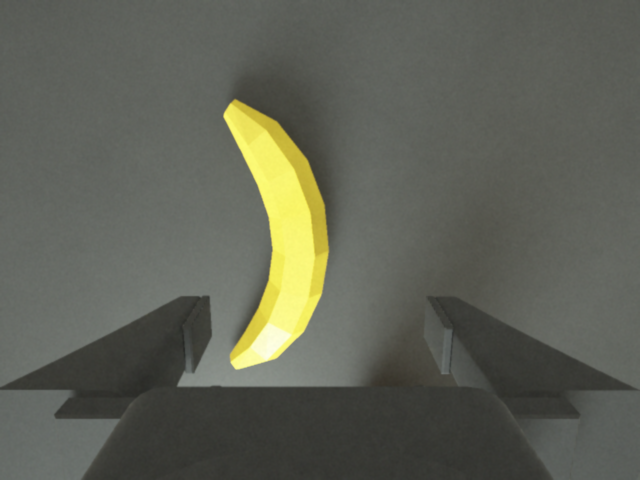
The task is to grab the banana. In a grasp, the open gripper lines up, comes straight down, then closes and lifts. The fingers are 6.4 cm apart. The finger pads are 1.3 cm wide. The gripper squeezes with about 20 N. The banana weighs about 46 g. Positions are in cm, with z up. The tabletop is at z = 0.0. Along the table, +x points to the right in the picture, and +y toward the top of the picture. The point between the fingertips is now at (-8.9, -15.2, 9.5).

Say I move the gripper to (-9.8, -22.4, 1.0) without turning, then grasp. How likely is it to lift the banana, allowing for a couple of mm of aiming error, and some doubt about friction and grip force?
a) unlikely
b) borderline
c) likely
a

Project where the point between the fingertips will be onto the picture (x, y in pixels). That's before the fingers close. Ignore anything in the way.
(301, 377)

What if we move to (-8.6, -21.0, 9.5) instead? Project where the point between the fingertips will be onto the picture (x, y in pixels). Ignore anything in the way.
(328, 477)

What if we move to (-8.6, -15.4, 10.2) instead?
(326, 332)
